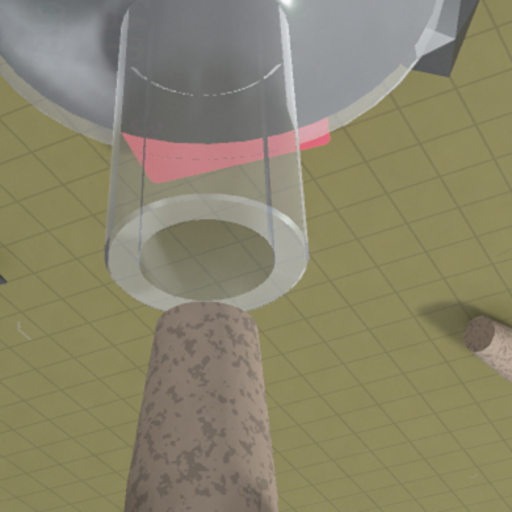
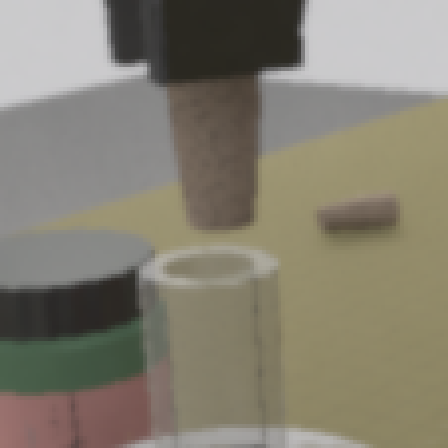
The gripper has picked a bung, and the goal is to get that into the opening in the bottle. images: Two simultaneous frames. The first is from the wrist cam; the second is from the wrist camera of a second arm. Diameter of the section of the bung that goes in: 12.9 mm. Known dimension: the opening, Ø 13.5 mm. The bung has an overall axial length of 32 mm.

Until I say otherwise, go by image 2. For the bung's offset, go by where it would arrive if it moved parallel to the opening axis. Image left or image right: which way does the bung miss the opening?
Image right

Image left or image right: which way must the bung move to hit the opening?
Image left

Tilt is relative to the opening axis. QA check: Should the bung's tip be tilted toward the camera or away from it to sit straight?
The tip should be tilted 2° toward the camera.

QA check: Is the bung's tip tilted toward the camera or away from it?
The tip is tilted 2° away from the camera.

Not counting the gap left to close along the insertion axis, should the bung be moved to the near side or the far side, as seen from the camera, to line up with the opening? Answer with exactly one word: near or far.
near
